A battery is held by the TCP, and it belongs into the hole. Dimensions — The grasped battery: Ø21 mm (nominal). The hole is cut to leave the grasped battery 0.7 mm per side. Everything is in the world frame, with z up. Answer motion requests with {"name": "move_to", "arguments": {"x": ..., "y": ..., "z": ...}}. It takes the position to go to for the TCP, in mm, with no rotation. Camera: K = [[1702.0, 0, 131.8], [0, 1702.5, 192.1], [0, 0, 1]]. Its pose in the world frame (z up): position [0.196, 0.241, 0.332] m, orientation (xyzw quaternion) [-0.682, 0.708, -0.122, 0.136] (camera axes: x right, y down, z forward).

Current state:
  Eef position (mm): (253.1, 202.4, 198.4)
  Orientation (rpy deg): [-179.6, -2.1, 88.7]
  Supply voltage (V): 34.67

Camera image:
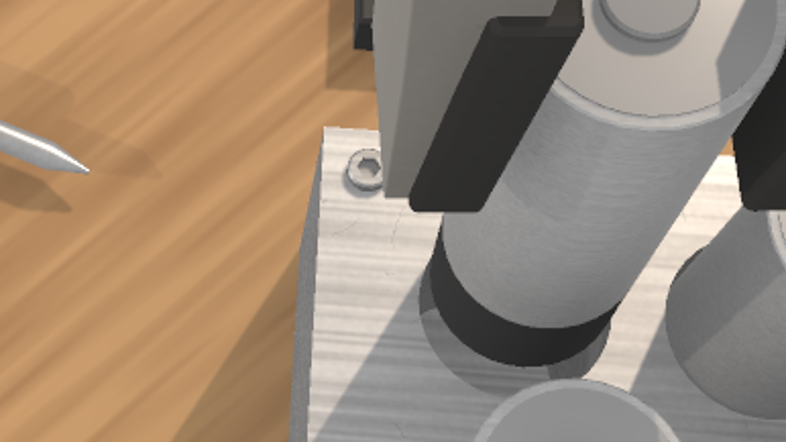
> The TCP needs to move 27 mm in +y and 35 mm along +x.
{"name": "move_to", "arguments": {"x": 288.1, "y": 229.4, "z": 198.4}}

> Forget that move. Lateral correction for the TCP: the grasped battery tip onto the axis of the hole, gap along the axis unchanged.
{"name": "move_to", "arguments": {"x": 251.5, "y": 202.5, "z": 198.4}}

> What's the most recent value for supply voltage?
34.67 V
